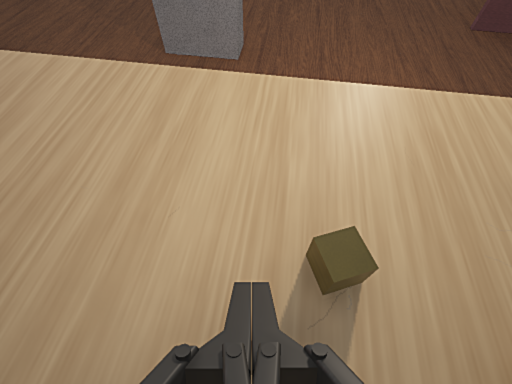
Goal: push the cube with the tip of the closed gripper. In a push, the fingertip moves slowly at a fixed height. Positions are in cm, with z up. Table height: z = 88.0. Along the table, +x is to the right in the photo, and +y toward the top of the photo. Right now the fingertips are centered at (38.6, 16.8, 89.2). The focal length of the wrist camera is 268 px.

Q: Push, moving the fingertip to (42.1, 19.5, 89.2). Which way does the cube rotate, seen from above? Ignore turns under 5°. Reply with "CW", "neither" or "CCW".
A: CW

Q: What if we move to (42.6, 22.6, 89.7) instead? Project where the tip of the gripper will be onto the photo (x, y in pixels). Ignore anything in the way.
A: (324, 190)
